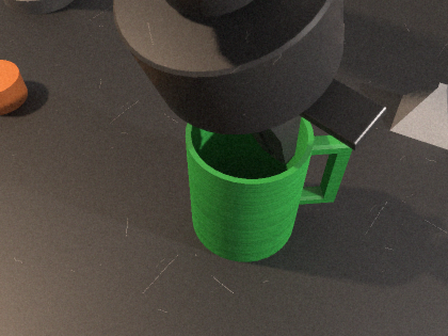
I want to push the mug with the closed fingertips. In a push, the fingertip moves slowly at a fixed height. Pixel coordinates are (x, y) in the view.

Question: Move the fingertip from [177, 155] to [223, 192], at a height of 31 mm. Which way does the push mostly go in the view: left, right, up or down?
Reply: right

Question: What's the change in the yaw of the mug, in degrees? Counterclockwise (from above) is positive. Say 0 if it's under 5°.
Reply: 25
